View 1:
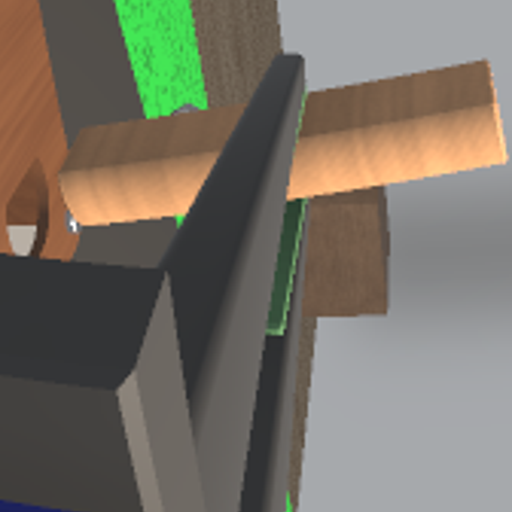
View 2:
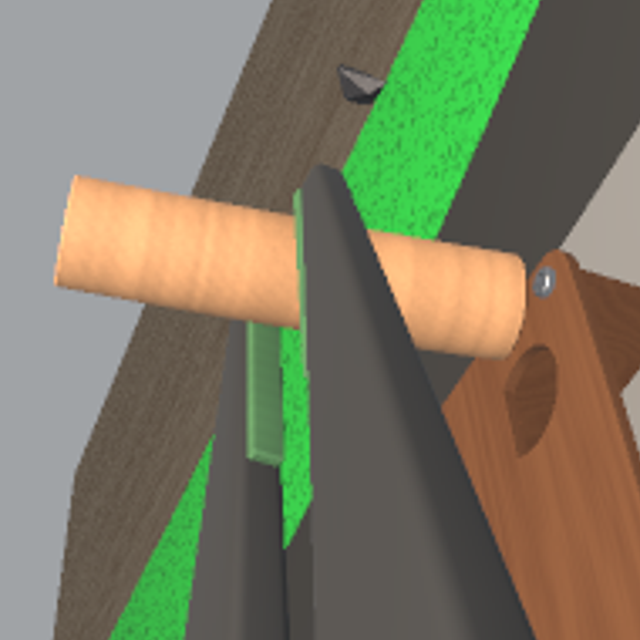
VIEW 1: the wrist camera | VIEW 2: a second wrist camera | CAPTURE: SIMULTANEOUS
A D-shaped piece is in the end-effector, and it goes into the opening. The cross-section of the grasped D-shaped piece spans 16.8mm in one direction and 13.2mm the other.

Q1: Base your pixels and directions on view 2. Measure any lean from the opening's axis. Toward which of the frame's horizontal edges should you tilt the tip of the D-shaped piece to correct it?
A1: Toward the bottom edge
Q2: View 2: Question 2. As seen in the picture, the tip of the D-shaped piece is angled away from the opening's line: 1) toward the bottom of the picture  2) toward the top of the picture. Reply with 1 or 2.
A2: 2
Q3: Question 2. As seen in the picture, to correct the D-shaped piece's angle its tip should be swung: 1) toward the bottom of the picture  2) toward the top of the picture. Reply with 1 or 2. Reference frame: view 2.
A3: 1
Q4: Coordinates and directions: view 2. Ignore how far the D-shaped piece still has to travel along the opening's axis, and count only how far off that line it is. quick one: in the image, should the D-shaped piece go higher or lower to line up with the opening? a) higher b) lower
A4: b
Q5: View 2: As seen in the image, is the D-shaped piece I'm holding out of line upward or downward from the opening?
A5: upward
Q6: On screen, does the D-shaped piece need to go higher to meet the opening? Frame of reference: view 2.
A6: No
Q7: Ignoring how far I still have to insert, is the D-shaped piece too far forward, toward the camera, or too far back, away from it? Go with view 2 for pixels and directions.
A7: It's too far back.
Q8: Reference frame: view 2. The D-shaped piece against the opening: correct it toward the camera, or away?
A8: toward the camera
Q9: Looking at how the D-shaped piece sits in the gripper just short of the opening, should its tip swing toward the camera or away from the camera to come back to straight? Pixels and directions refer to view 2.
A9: Its tip should swing 6° away from the camera.
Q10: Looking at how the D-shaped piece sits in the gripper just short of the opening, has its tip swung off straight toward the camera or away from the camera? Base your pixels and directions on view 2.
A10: Its tip has swung 6° toward the camera.
